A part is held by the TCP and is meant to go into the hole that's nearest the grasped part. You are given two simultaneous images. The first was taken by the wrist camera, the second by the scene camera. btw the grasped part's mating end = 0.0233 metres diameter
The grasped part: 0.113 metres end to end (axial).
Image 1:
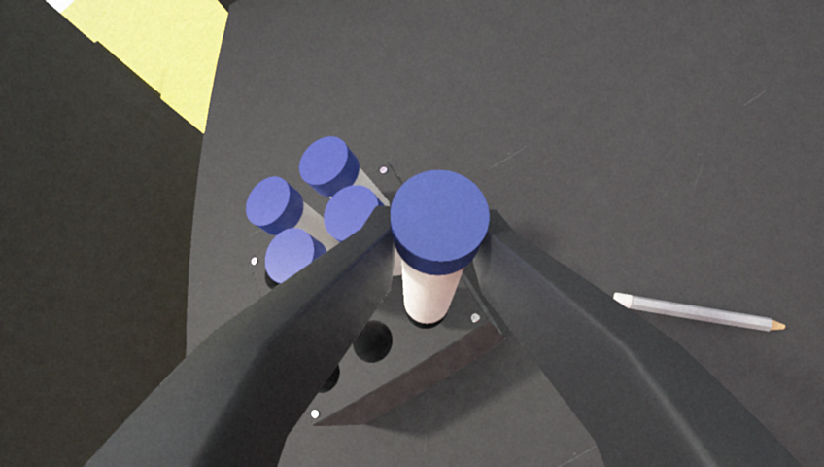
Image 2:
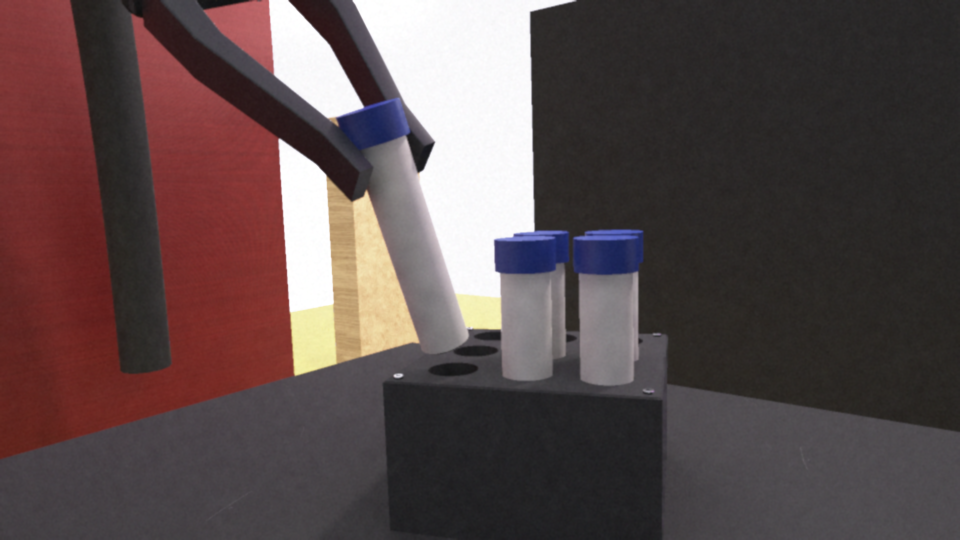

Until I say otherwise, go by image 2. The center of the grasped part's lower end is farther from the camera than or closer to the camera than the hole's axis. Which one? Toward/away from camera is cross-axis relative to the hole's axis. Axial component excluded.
Closer
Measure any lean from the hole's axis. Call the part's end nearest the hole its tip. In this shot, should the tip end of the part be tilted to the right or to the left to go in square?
It should be tilted to the left.
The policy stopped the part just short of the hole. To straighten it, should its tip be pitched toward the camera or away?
Its tip should be pitched toward the camera.
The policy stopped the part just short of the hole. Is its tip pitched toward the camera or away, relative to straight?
Its tip is pitched away from the camera.
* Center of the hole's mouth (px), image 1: (426, 307)
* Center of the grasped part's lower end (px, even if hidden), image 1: (426, 301)
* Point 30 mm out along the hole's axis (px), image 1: (409, 294)
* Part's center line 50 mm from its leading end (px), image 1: (430, 275)
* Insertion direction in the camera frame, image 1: [0.32, 0.36, 0.88]
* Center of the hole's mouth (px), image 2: (453, 369)
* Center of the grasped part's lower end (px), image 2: (445, 343)
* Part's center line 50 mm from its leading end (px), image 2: (413, 246)
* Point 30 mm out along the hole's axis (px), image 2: (451, 307)
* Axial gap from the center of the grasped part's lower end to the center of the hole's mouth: 13.5 mm
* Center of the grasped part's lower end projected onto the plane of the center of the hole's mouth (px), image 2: (446, 370)
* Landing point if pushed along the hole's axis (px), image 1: (434, 306)
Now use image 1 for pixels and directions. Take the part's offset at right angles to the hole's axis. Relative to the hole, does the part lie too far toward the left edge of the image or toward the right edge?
It lies too far toward the right edge.
